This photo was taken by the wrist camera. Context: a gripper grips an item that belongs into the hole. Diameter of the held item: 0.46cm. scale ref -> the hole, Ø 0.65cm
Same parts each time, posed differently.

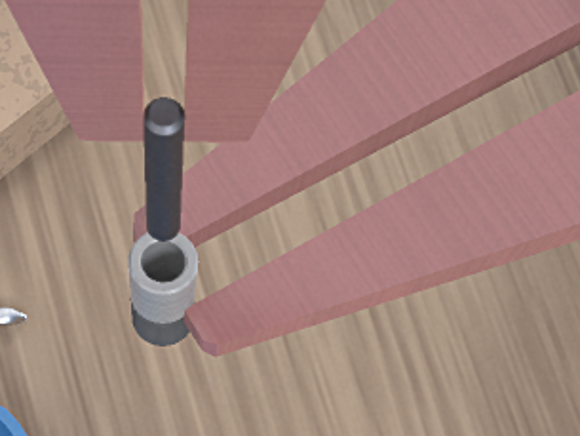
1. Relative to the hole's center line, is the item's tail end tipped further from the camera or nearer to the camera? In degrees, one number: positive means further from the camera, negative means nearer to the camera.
0

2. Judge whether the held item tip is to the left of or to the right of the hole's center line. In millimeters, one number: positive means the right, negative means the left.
0.0

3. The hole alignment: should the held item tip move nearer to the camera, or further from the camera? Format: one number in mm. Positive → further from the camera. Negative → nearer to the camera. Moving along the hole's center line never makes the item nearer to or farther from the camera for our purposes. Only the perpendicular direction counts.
0.0

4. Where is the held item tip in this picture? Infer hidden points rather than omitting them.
(163,227)

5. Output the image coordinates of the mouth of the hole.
(163,260)

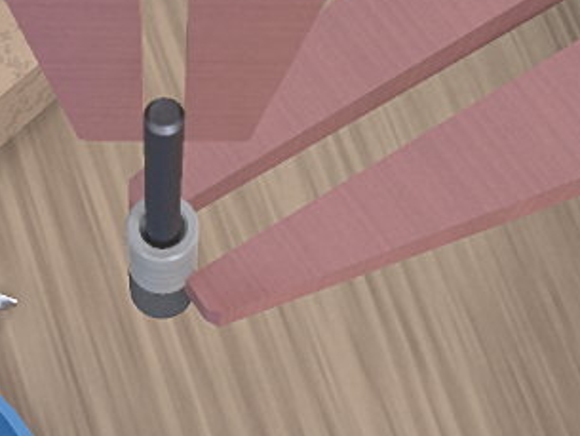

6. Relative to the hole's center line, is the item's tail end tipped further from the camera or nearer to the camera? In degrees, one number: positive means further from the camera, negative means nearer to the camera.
0

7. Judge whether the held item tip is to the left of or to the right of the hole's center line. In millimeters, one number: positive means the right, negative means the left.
0.0

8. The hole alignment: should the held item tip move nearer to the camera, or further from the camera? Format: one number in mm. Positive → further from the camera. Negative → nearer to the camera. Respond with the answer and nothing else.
1.4

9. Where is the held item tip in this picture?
(162,227)

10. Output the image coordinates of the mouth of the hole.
(162,226)

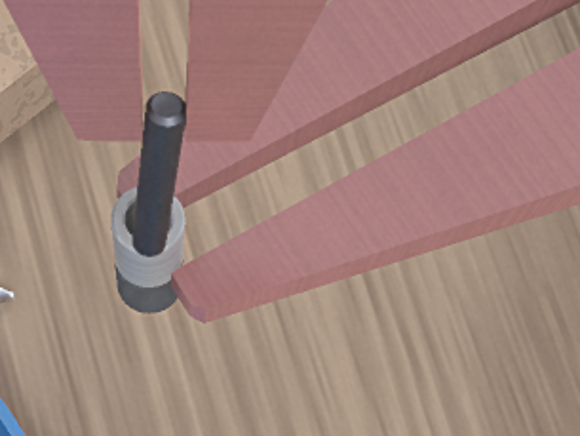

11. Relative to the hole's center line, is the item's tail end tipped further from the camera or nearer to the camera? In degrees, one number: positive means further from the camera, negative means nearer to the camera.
7

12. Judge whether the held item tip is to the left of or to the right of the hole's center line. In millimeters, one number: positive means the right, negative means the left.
0.0

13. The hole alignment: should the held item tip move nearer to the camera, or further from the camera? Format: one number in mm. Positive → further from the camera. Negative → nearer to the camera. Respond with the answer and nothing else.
4.6

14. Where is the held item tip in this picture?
(148,244)

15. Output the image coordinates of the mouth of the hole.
(147,218)

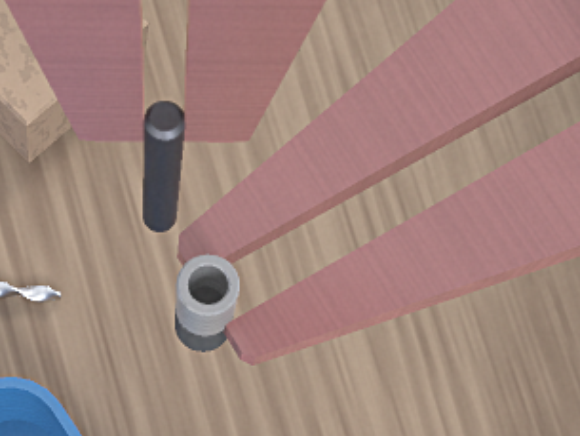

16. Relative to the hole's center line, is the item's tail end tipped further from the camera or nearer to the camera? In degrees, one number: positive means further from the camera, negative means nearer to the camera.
1

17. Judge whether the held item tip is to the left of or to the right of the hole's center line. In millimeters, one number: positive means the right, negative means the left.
-7.7

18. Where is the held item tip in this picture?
(159,217)

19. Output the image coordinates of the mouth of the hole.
(208,284)

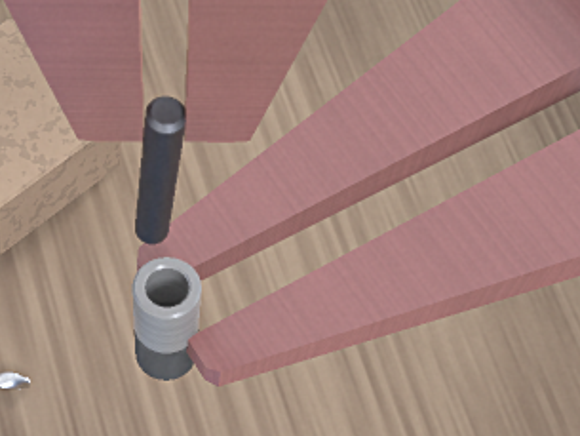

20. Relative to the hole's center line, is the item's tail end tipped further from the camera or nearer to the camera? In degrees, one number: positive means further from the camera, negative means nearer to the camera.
-5

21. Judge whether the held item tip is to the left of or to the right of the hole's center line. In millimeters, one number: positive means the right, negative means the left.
-2.2

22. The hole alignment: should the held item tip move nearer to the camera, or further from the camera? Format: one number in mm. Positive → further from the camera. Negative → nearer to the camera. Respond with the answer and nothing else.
-0.6

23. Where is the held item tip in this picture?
(151,230)

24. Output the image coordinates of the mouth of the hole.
(166,286)

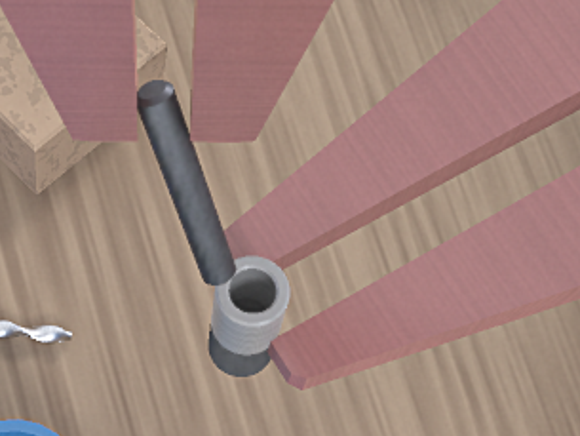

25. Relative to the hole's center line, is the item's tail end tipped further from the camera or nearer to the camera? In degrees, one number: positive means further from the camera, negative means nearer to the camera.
22

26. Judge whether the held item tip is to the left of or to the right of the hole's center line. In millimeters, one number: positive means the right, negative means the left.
-4.5

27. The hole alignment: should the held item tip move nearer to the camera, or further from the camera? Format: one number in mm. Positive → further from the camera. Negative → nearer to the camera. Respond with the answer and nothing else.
1.2

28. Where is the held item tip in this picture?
(220,276)

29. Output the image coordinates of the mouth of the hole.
(252,289)

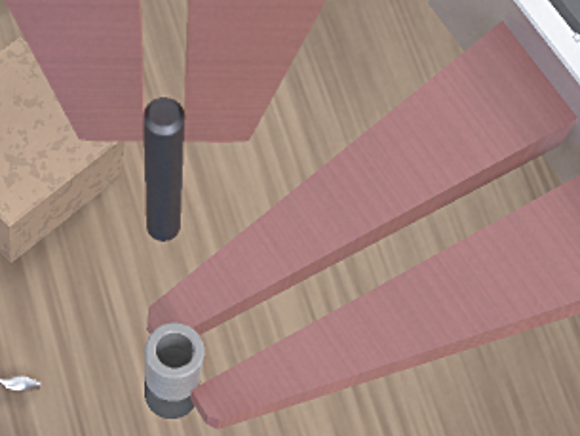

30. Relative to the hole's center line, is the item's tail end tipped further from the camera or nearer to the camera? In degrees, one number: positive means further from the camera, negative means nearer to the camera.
-3

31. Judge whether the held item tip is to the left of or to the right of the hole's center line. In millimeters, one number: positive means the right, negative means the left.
-2.8

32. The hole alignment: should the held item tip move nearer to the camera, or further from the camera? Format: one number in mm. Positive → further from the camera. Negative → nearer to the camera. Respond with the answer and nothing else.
-0.8

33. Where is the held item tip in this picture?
(163,227)

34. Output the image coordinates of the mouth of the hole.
(174,349)

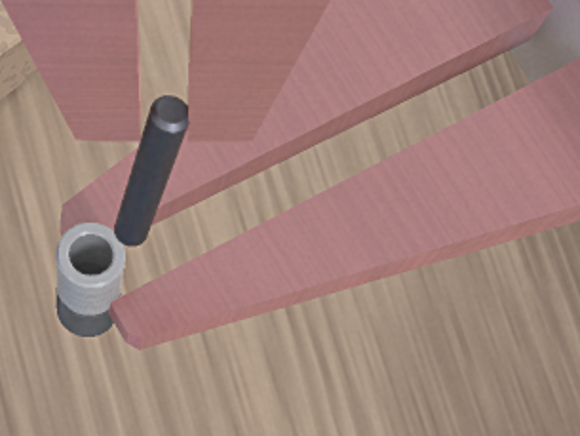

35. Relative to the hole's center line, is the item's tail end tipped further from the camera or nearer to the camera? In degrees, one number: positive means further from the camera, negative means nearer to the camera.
4

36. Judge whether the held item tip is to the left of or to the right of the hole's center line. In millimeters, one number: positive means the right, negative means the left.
5.1

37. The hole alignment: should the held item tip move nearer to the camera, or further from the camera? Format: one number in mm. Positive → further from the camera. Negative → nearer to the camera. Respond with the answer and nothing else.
2.3

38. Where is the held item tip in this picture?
(130,233)

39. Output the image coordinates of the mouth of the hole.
(90,253)
